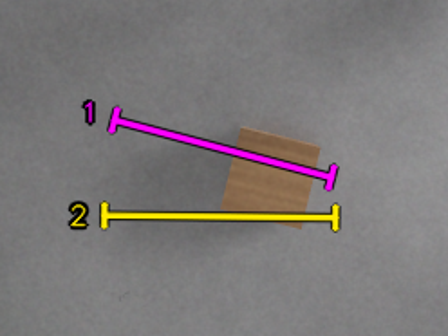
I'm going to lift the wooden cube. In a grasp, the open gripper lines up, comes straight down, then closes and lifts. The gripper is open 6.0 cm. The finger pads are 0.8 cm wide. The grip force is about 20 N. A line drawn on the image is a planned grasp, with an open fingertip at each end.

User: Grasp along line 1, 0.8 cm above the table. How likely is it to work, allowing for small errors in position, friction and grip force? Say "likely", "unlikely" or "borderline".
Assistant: likely
